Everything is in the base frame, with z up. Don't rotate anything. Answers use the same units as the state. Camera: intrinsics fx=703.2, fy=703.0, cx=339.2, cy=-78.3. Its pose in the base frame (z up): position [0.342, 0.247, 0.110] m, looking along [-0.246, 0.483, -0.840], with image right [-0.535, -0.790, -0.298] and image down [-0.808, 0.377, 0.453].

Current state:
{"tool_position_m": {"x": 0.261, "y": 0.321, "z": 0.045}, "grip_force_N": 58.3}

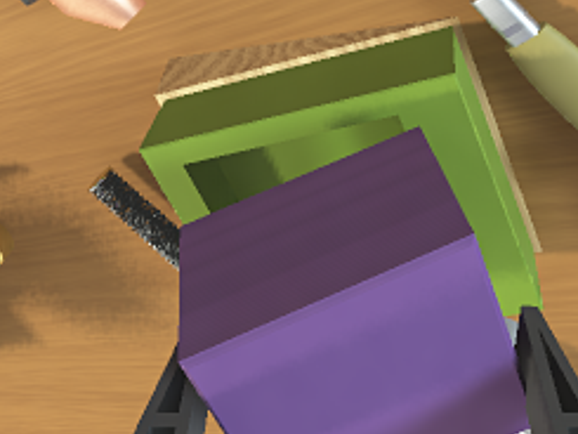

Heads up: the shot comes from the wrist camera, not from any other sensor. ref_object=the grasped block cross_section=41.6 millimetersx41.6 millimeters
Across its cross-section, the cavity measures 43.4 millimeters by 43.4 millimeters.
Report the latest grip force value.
58.3 N
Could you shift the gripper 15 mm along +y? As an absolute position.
{"x": 0.261, "y": 0.336, "z": 0.045}
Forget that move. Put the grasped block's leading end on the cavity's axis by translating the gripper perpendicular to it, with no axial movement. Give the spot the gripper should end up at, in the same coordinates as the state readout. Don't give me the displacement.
{"x": 0.258, "y": 0.327, "z": 0.046}
